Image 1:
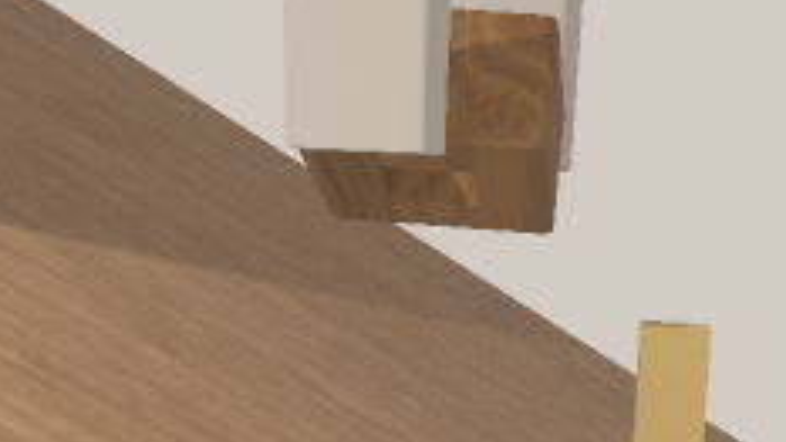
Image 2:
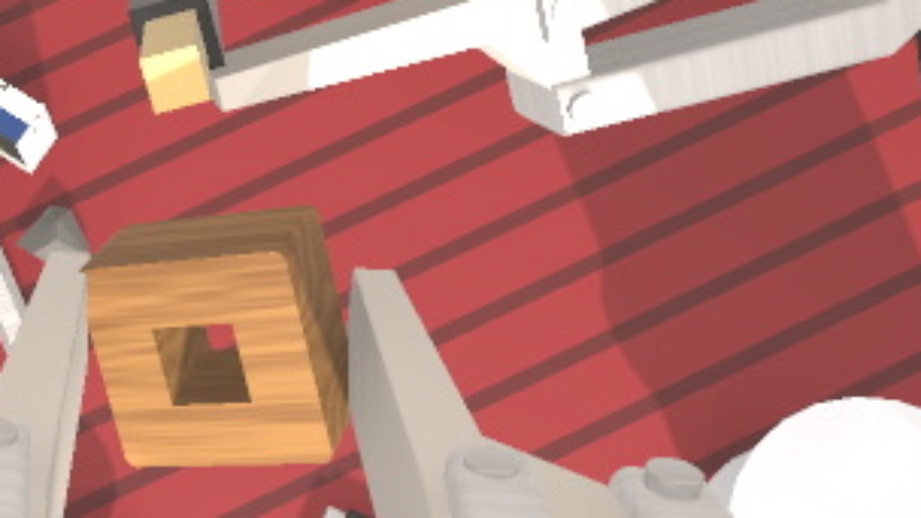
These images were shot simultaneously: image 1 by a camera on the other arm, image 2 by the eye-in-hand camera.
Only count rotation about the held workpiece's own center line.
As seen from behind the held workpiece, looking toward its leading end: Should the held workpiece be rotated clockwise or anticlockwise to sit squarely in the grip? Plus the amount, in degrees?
18° clockwise
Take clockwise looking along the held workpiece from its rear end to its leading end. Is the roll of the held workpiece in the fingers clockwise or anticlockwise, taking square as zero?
Anticlockwise
